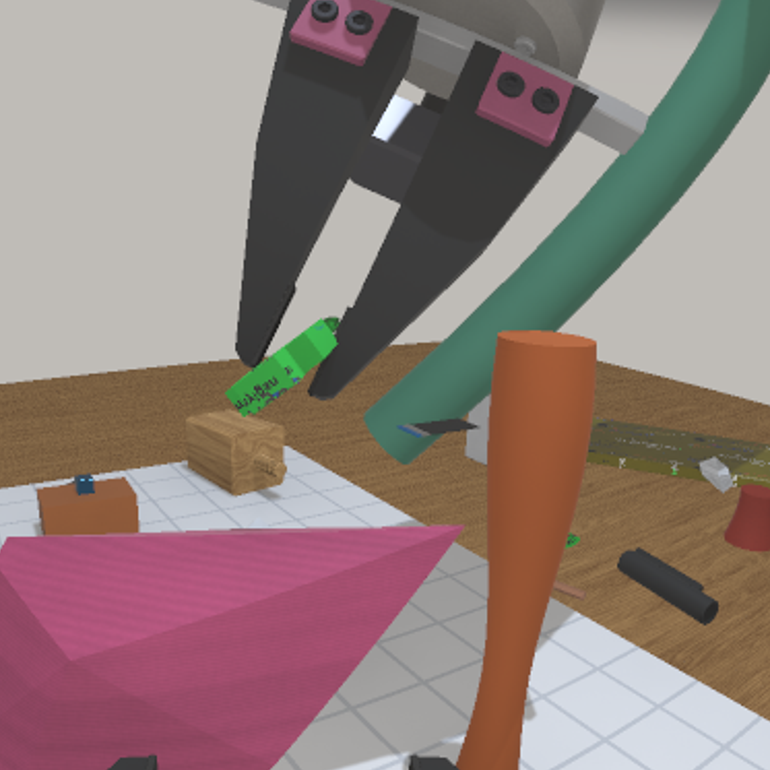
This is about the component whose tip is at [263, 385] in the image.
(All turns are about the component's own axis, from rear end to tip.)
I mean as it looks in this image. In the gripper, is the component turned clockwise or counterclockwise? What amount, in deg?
29 degrees clockwise
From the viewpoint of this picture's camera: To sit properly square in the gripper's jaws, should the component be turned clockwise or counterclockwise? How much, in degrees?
29 degrees counterclockwise
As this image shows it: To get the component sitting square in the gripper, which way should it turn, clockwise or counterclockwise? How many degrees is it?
29 degrees counterclockwise
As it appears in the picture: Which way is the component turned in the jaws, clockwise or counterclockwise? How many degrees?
29 degrees clockwise
